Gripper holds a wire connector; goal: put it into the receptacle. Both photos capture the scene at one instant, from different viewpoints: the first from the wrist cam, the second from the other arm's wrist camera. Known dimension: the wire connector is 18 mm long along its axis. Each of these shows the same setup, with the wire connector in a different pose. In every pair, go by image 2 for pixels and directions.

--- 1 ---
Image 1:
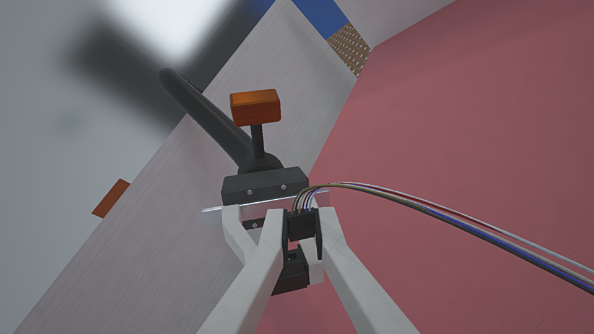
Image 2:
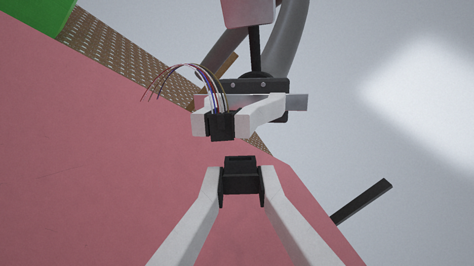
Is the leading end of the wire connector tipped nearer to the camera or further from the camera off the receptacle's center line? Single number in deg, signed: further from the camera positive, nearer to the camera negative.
2

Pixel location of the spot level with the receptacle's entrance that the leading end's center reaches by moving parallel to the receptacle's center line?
x=223, y=159

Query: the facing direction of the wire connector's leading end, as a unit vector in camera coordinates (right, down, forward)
[0.05, 0.95, 0.32]

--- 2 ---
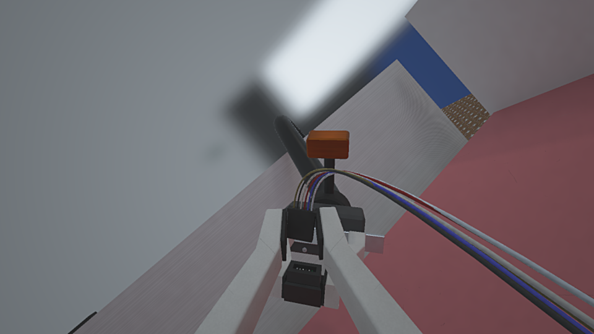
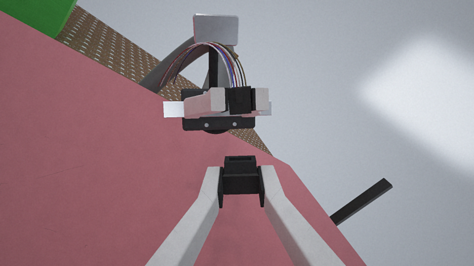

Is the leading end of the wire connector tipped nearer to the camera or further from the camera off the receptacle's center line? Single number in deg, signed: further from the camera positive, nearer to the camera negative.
6

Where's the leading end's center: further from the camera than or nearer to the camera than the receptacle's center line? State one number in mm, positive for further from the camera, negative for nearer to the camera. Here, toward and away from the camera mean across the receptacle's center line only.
12.1

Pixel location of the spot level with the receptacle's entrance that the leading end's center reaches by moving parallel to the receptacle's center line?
x=241, y=152

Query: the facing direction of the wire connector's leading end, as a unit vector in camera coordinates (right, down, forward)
[0.09, 0.92, 0.37]

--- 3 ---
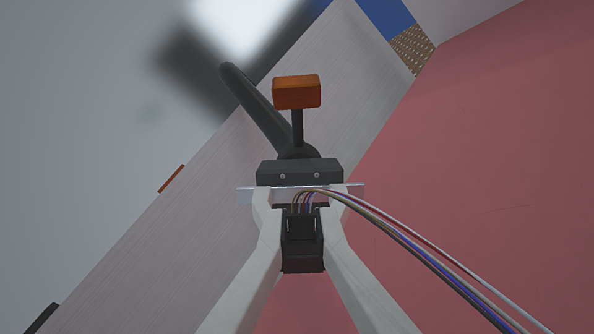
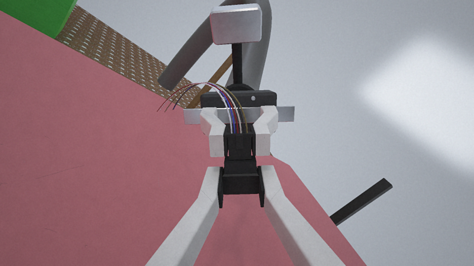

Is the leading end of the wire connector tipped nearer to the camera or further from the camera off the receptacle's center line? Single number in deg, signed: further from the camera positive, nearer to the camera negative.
0

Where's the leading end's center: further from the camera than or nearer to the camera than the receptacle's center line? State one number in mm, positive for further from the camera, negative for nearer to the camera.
0.0

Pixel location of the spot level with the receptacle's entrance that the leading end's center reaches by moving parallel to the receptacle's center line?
x=240, y=158

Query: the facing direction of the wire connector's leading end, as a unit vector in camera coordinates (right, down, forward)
[0.03, 0.96, 0.28]

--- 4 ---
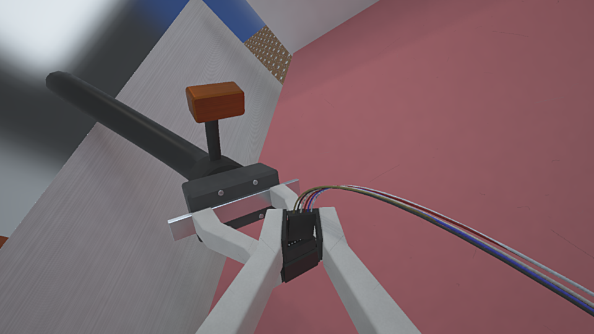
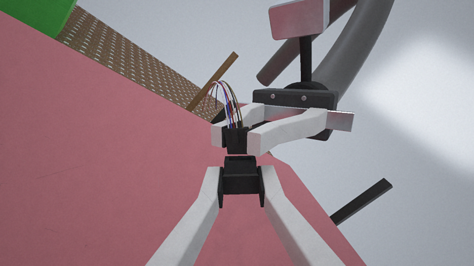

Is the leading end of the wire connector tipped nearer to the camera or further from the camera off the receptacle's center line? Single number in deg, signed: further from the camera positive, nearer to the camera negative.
-1

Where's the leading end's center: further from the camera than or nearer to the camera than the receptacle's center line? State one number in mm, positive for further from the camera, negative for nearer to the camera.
2.3

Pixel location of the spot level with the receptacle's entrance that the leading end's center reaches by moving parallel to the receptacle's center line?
x=238, y=157

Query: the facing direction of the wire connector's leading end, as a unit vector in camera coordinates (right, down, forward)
[0.12, 0.96, 0.26]

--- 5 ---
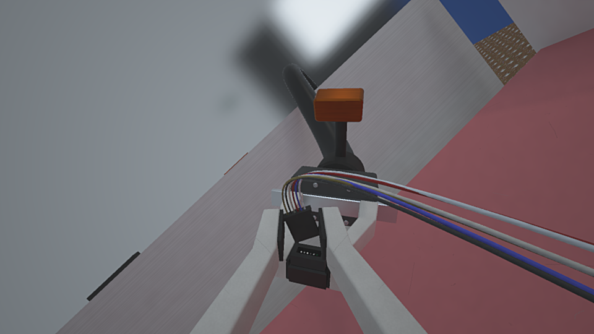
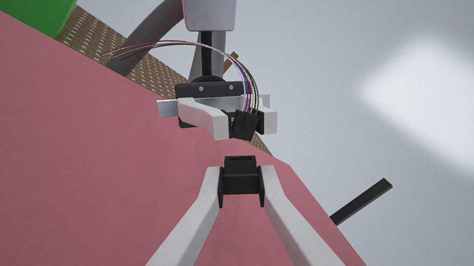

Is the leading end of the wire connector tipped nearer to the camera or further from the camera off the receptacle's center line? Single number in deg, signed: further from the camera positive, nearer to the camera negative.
2

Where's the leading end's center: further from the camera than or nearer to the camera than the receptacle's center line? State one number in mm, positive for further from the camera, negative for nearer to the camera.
2.1

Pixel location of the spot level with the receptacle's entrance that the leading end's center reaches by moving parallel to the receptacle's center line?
x=240, y=157

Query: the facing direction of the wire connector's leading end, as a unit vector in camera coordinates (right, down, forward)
[-0.32, 0.90, 0.30]

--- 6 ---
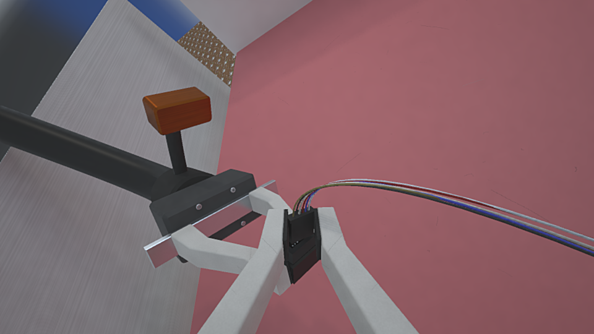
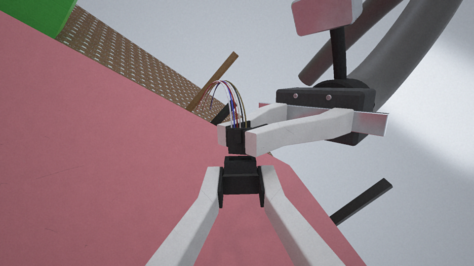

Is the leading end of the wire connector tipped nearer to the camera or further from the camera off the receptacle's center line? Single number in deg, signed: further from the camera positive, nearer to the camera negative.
-2

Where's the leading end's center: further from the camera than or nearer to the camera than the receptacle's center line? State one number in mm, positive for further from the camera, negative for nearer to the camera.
2.1

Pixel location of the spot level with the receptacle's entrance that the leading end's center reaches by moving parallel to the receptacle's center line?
x=239, y=157

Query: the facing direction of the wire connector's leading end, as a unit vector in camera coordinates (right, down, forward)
[0.04, 0.97, 0.25]
